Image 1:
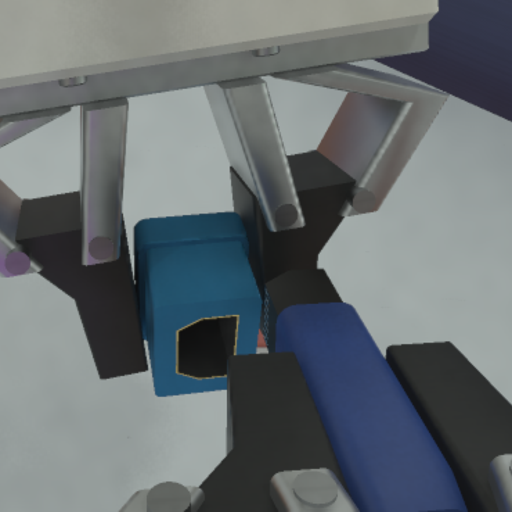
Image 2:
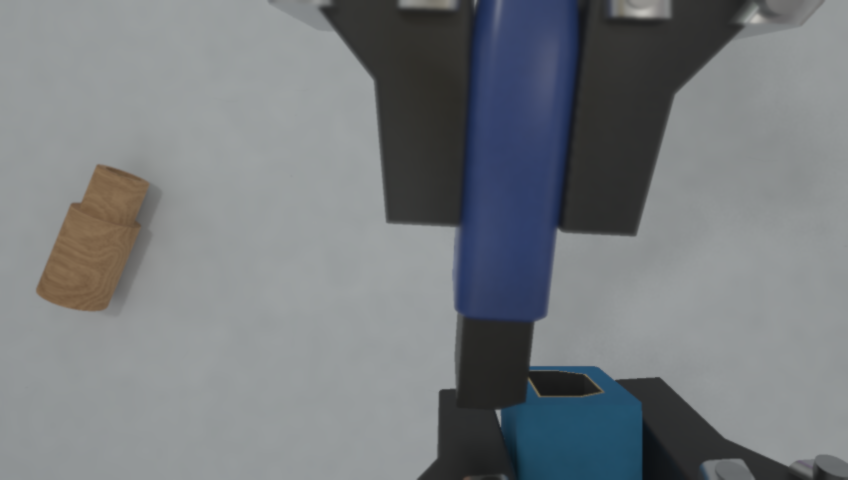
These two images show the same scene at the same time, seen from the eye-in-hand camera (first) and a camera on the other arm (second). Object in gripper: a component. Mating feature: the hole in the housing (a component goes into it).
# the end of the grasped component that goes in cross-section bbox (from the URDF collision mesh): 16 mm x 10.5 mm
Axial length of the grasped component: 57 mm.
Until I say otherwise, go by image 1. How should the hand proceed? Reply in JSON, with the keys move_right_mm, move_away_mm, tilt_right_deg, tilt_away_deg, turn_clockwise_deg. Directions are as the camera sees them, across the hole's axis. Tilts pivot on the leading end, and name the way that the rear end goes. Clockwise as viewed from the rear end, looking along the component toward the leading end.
{"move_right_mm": -17.7, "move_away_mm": 8.1, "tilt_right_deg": 0, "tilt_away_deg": 15, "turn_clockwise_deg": 0}
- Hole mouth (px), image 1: (206, 349)
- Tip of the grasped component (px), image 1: (292, 308)
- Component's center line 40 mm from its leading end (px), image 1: (363, 467)
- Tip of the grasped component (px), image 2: (487, 382)
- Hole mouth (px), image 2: (562, 382)
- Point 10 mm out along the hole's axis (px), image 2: (561, 328)
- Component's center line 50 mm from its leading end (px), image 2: (516, 56)
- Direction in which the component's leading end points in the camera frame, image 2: [-0.05, 0.96, 0.26]
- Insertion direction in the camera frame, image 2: [0.01, 1.00, 0.01]
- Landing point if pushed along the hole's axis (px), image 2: (488, 404)
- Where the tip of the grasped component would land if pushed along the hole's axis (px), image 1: (287, 294)
